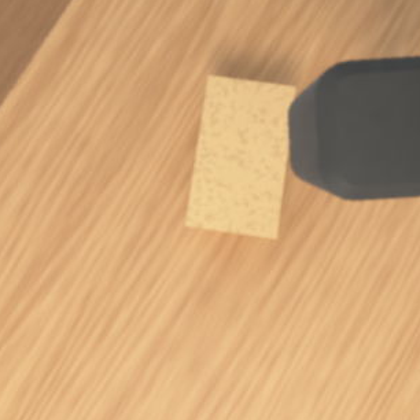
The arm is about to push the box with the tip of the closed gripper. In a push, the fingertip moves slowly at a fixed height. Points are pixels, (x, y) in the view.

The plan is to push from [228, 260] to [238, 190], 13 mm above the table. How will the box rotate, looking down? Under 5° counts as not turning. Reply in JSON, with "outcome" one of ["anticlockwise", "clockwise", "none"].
{"outcome": "none"}
